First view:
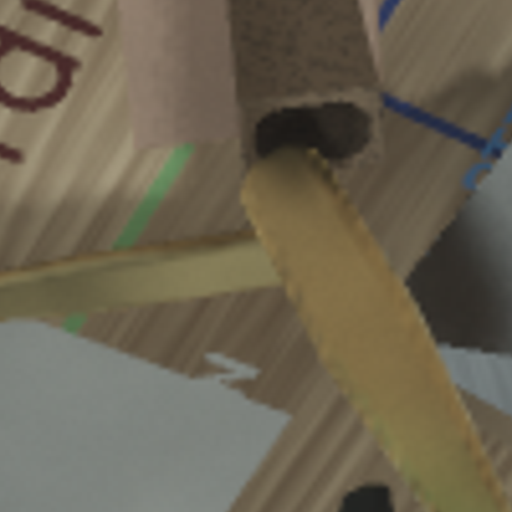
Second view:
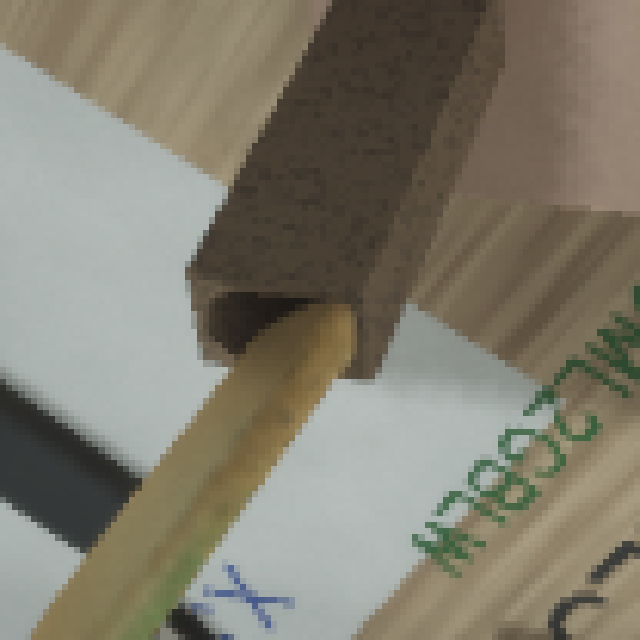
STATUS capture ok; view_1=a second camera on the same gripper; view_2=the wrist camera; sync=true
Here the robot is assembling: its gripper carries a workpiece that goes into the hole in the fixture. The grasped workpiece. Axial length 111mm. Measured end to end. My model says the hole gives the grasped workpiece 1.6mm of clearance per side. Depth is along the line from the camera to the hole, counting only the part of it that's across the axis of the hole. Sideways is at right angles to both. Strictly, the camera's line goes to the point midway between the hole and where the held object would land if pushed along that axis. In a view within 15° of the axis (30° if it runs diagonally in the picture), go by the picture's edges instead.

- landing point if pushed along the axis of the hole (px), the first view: (272, 160)
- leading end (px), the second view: (325, 316)
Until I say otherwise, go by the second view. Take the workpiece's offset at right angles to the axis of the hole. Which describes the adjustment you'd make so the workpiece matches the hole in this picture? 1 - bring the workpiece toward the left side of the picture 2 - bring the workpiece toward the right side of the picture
1
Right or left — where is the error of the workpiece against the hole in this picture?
Right
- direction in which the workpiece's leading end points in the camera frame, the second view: [0.36, -0.67, 0.65]
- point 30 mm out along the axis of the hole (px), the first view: (340, 296)
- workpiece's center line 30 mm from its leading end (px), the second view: (141, 565)
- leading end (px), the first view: (272, 164)
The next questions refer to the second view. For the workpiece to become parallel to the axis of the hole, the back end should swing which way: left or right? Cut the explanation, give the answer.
right
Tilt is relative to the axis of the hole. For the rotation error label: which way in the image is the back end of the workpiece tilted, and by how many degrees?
Left, 9°
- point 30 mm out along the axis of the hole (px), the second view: (161, 578)
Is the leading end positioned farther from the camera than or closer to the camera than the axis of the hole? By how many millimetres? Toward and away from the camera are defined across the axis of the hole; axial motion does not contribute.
closer, 4.4 mm
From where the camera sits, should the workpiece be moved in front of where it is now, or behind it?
behind
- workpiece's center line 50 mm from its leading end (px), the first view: (425, 429)
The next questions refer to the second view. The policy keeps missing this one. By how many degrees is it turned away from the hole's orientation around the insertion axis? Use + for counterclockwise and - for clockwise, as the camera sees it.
25°
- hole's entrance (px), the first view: (312, 134)
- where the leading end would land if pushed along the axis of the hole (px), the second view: (327, 311)
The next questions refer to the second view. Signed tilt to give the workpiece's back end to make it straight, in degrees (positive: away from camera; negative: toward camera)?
-7°
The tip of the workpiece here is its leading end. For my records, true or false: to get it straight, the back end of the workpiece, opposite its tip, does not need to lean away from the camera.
True
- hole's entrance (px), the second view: (279, 330)
